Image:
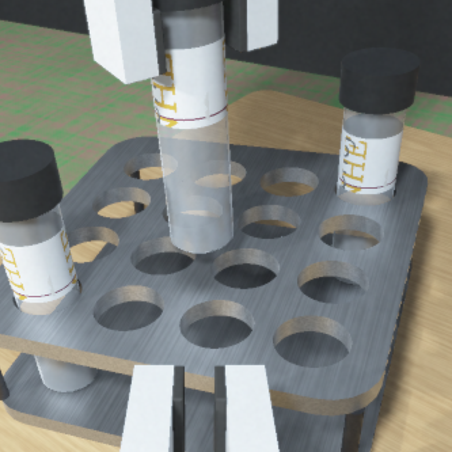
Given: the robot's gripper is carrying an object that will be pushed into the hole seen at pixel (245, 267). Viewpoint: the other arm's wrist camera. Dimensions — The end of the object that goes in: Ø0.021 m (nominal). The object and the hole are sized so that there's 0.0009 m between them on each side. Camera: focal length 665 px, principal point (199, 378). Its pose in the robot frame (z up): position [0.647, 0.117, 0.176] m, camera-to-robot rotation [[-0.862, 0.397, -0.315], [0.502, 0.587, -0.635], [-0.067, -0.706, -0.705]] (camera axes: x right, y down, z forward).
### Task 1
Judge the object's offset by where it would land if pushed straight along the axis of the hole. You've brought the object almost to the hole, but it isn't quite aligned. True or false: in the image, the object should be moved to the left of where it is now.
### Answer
False
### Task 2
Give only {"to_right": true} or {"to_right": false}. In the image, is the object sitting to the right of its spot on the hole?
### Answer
{"to_right": false}
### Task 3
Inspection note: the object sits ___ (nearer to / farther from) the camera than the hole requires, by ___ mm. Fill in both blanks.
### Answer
Farther from, 7.1 mm
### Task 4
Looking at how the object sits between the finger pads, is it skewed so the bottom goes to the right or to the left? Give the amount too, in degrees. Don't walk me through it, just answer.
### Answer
0°
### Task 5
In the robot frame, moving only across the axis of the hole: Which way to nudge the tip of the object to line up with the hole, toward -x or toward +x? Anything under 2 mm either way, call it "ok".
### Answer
-x
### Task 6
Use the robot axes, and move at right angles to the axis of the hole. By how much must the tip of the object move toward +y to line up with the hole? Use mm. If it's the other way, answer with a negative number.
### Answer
13.0
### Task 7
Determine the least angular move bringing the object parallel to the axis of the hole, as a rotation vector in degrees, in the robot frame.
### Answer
[-1, 0, 0]
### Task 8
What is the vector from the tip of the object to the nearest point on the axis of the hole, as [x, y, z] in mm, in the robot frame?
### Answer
[-8.4, 13.0, 0.0]
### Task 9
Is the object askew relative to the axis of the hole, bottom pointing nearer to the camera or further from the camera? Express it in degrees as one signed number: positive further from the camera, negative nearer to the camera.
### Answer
-1
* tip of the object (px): (202, 237)
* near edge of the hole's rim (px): (246, 288)
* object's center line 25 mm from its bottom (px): (196, 167)
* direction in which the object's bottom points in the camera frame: [0.08, 0.72, 0.69]
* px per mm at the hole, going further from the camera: 1.8
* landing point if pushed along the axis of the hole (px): (203, 258)
